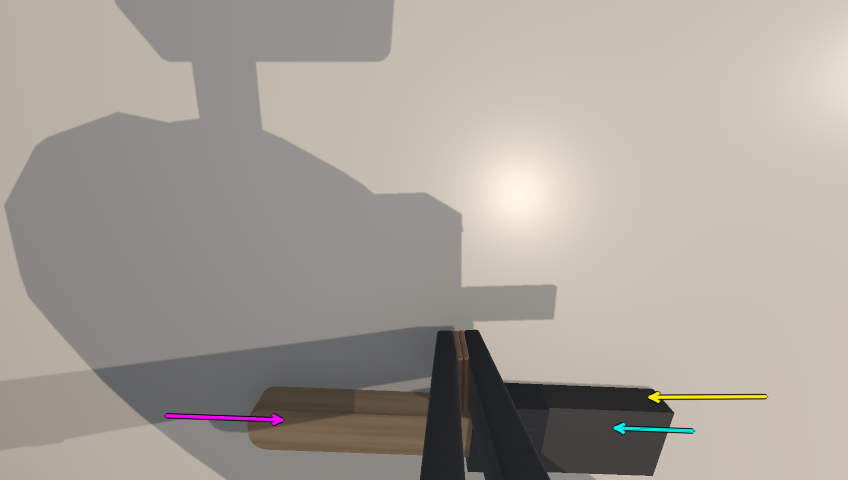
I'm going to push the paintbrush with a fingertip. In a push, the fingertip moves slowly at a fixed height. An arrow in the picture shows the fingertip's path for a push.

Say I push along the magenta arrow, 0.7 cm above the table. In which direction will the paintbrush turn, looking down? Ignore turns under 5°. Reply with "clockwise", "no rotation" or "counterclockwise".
no rotation
